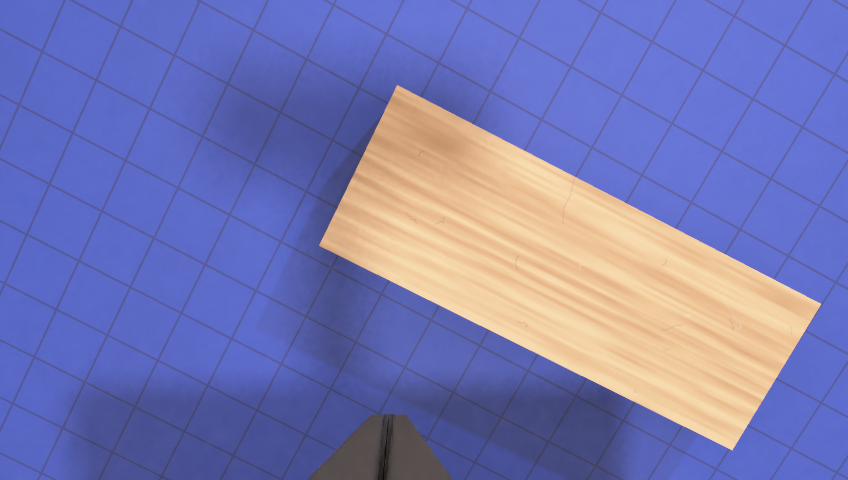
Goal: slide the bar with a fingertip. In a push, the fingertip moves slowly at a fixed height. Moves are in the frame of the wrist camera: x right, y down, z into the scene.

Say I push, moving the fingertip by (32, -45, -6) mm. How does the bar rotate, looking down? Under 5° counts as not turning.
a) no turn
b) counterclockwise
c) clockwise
c
